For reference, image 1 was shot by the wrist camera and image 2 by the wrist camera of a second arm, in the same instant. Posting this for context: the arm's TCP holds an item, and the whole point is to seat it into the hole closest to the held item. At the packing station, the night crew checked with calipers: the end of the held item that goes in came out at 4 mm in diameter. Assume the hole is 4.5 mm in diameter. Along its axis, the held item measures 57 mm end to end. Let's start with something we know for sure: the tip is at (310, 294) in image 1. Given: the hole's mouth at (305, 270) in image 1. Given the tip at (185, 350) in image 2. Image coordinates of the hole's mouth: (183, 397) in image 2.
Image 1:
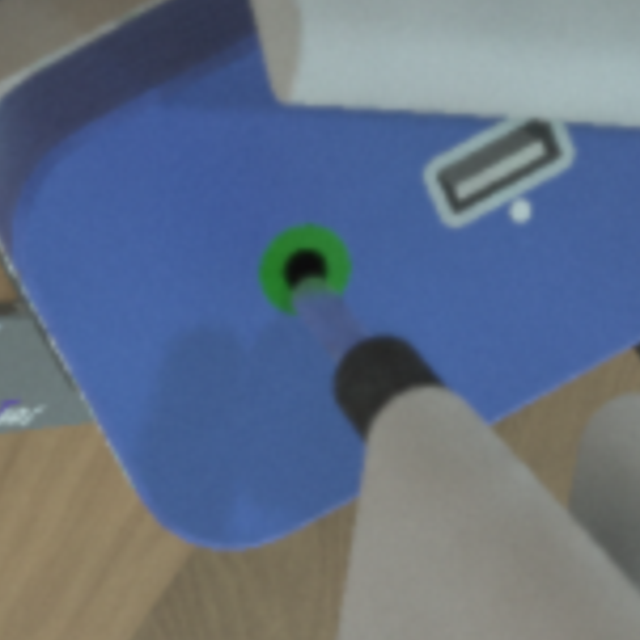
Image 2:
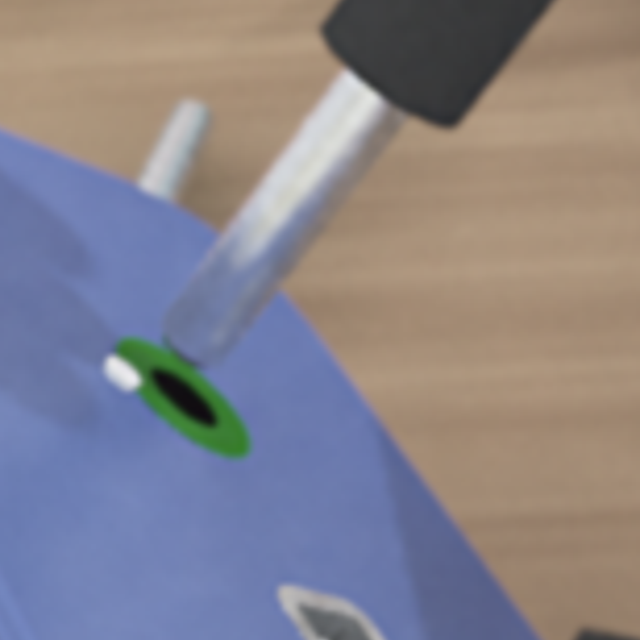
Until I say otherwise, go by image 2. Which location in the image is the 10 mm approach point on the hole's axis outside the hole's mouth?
(305, 257)
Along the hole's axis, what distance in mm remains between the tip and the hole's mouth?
2.2 mm
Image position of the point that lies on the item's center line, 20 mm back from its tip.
(414, 42)
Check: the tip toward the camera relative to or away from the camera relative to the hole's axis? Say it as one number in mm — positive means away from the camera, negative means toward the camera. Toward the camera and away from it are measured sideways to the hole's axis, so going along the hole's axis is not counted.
-0.6
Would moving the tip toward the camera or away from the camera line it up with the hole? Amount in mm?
Away, 0.6 mm
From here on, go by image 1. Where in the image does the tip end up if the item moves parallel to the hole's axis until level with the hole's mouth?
(303, 287)
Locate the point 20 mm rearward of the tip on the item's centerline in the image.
(386, 389)
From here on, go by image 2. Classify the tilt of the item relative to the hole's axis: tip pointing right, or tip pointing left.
Right
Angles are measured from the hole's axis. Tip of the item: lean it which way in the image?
Left
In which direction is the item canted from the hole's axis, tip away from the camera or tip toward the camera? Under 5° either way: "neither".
neither
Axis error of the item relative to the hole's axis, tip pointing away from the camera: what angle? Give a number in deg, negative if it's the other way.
3.9
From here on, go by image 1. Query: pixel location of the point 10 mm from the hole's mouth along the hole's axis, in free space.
(337, 304)
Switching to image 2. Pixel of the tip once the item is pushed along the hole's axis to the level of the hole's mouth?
(158, 381)
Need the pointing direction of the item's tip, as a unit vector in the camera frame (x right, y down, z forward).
[-0.53, 0.74, 0.41]
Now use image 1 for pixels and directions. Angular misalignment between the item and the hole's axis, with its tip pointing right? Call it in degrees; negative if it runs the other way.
-2.4
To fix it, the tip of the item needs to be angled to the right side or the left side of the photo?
It needs to be angled to the right side.
